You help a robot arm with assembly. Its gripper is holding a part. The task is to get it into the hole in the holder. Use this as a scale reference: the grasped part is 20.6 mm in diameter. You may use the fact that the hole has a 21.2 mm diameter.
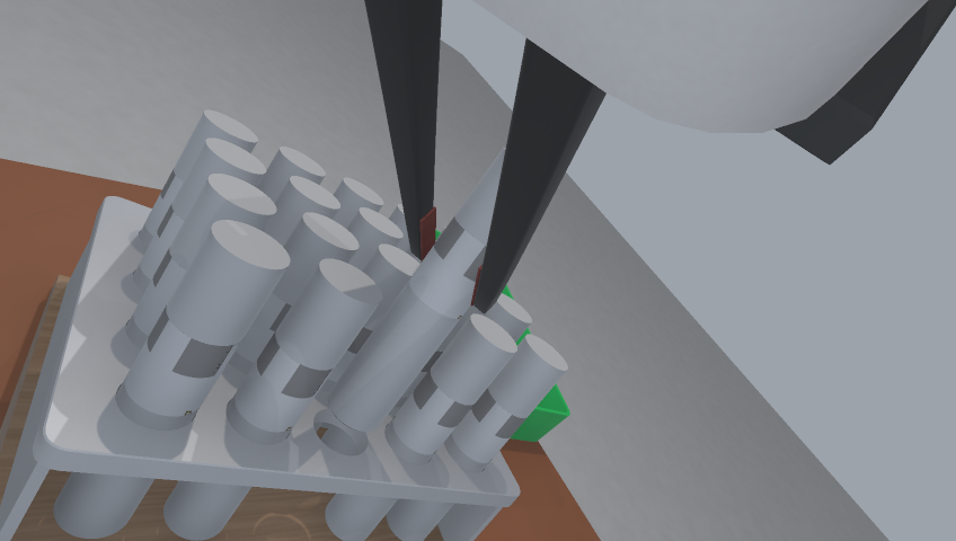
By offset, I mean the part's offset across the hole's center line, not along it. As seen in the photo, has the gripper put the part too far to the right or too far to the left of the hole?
It has put it too far to the left.
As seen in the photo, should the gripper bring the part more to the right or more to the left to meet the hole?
It should bring it more to the right.
